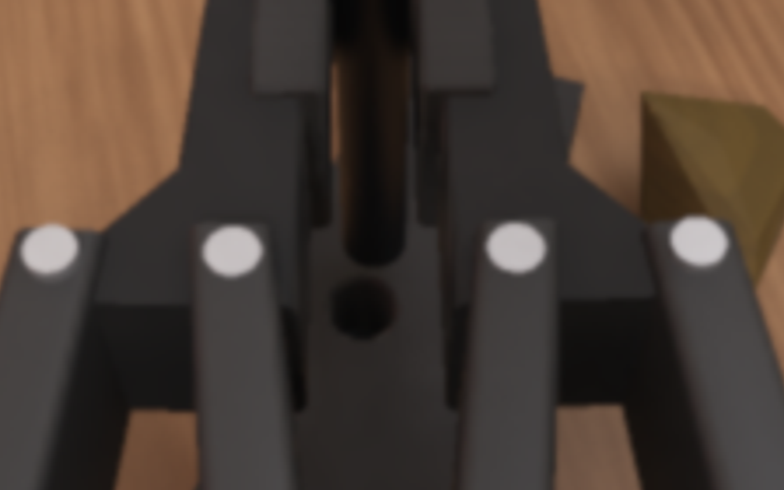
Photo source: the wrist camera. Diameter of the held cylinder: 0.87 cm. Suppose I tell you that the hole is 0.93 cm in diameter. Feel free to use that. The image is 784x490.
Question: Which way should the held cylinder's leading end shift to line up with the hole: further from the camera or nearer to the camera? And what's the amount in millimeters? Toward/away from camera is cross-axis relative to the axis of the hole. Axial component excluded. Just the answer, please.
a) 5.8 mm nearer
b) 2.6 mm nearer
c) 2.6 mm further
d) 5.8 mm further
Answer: a
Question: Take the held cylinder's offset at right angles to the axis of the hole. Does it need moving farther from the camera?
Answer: No.
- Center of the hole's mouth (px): (362, 308)
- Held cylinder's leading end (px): (374, 240)
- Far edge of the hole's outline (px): (362, 279)
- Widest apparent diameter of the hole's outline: 67 px
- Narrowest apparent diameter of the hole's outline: 58 px
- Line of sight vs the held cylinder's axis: 32.7°
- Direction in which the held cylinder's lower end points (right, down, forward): [0.01, 0.70, 0.72]
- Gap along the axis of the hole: 8.5 mm
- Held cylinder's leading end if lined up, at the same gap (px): (362, 277)
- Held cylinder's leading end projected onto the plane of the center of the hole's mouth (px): (373, 272)
